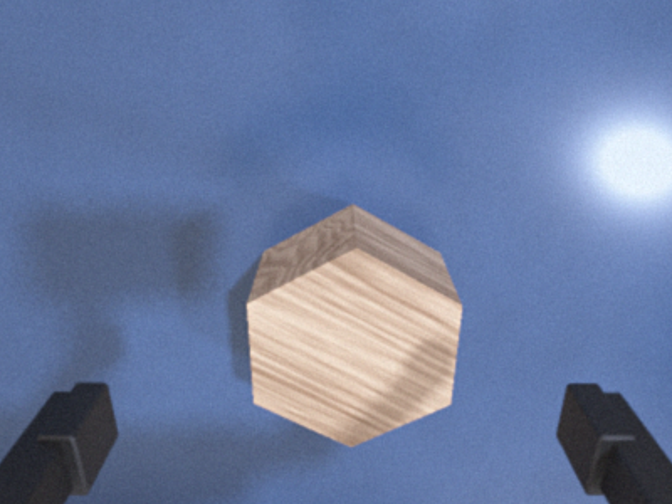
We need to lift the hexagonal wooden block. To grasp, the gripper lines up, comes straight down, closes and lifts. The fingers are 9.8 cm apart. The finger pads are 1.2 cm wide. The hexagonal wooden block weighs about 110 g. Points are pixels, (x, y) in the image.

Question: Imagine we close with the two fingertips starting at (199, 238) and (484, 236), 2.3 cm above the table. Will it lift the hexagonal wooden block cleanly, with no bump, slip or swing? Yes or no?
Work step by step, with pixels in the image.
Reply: Way in: clear.
The fingers overlap it by 1.8 cm from their tips.
They meet a corner or a slope.
That's too steep for friction to hold.
Answer: No
